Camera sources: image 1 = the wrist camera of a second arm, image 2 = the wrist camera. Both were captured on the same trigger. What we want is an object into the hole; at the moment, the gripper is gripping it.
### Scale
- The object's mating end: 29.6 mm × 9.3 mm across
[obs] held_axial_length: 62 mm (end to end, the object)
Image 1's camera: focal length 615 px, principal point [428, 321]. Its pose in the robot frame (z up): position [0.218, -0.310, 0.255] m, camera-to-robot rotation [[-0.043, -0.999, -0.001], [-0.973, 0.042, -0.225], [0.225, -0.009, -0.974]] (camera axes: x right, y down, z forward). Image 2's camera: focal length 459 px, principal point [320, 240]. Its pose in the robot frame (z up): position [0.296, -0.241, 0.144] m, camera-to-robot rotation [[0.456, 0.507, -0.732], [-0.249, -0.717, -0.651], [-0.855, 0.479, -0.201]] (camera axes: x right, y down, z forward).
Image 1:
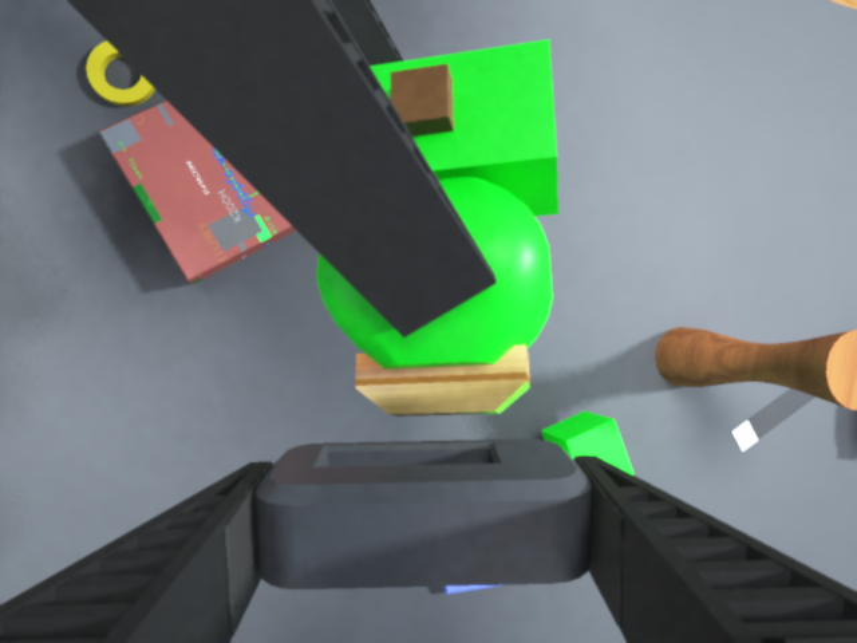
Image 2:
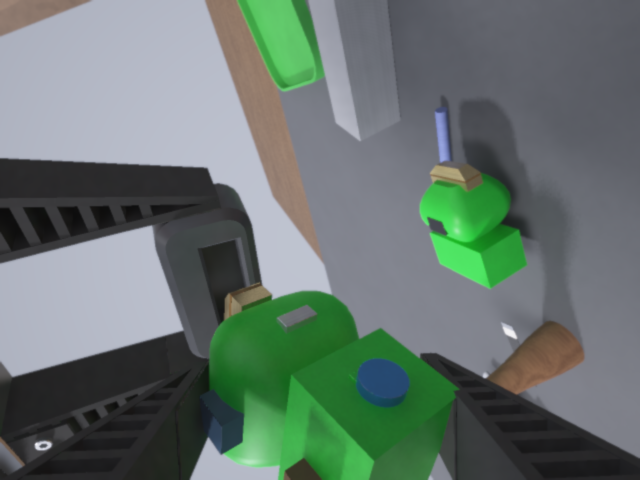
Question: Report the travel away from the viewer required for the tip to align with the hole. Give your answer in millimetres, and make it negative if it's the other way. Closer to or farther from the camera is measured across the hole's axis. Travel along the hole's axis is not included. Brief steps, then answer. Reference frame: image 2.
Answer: Image 2: tip at [233, 321], hole at [229, 286]
Image 1: tip at [444, 413], hole at [408, 454]
Let g be the gap along the axis, d the offset away from image 2's camera, and s the offset to the right in image 2
s ≈ -1.9 mm
In image 2 it looks 9.9 mm out along the axis: 0.67 g + 0.75 d + 0.01 s = 9.9
In image 1 it looks 6.7 mm out along the axis: 0.95 g + 0.01 d + 0.32 s = 6.7
Solving: g = 7.6 mm, d = 6.4 mm
Answer: -6.4
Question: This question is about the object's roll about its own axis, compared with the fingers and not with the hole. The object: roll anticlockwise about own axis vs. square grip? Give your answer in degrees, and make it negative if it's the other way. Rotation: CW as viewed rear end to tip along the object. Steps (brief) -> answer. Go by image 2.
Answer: Across its tip, its midline runs from [224, 325] to [242, 318]
Square in the fingers, that would run from [224, 326] to [242, 316]
So it's rolled about 10° clockwise
Answer: -10
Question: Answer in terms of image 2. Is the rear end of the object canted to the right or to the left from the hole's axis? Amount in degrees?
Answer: right, 19°
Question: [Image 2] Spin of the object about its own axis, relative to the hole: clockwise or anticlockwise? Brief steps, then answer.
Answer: Across its tip, its midline runs from [224, 325] to [242, 318]
Matched to the hole, that would run from [224, 327] to [242, 316]
So it's rolled about 13° clockwise
Answer: clockwise
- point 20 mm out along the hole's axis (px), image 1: [405, 343]
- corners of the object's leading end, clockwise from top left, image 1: [388, 414], [496, 411], [499, 413], [397, 416]
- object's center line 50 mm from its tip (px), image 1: [439, 152]
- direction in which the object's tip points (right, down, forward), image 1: [0.01, 0.98, -0.22]
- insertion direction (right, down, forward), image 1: [0.02, 0.99, 0.11]
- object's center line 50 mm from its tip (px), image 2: [355, 452]
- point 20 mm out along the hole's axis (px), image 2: [245, 336]
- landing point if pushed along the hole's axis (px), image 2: [228, 303]
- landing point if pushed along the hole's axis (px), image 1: [445, 456]
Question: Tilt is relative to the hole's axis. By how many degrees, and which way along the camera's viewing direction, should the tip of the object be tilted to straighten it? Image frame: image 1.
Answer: 19° away from the camera
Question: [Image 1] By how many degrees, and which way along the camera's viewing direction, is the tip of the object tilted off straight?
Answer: 19° toward the camera
